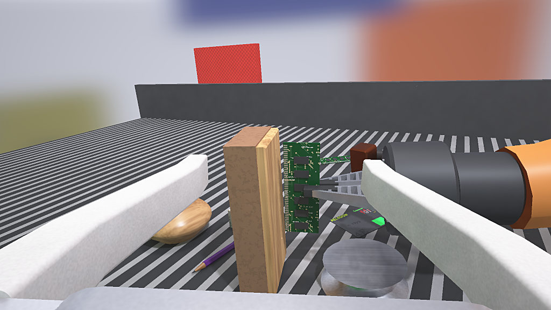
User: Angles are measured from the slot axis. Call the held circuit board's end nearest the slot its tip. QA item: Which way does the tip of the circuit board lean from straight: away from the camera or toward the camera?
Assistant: The tip leans 2° toward the camera.
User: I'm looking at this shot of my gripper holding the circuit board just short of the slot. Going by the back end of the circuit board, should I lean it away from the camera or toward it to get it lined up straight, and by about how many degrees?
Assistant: Toward the camera, 2°
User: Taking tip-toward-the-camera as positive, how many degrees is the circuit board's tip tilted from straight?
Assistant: 2 degrees
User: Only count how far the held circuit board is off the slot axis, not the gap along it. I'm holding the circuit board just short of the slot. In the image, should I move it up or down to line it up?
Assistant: down
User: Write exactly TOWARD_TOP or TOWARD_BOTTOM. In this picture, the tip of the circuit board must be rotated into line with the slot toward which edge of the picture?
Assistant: TOWARD_BOTTOM
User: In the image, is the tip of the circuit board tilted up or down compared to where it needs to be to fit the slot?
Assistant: up
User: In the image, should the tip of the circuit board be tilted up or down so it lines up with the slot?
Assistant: down
